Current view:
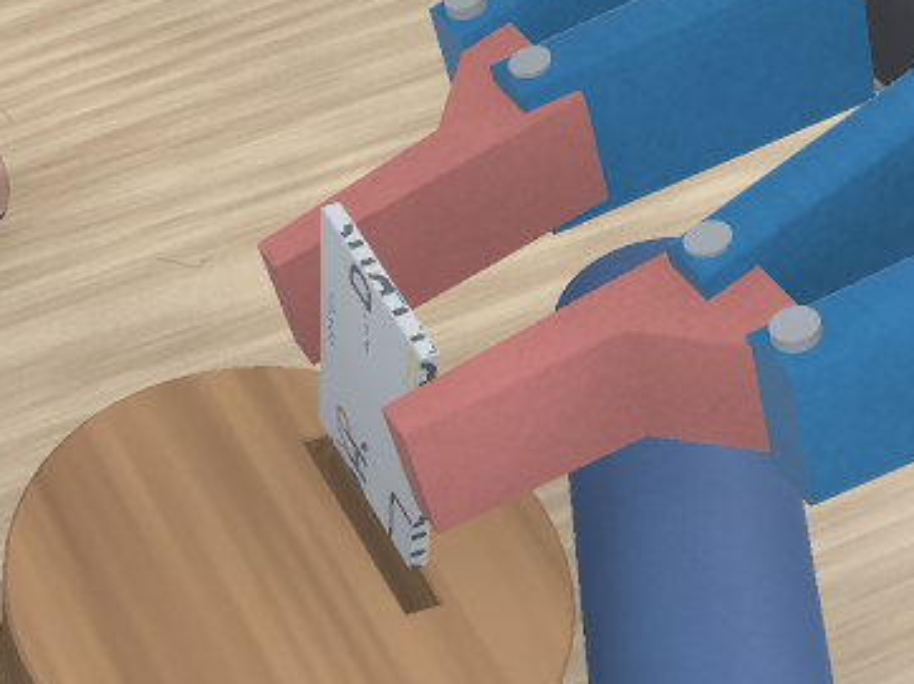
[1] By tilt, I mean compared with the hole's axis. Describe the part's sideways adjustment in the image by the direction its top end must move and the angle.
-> Right, 7°
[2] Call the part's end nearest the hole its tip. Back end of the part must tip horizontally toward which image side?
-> Right
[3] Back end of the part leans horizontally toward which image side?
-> Left
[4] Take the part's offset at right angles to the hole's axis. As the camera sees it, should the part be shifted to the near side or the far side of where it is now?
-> the near side
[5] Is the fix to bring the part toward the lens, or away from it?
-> Toward the lens, 2 mm.
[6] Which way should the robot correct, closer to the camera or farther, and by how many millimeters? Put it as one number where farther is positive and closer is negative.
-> -2 mm
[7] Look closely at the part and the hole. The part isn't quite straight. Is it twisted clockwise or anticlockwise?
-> clockwise
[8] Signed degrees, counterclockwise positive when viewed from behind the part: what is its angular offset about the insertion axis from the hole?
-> -2
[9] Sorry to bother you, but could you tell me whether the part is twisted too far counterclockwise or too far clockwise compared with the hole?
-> Clockwise
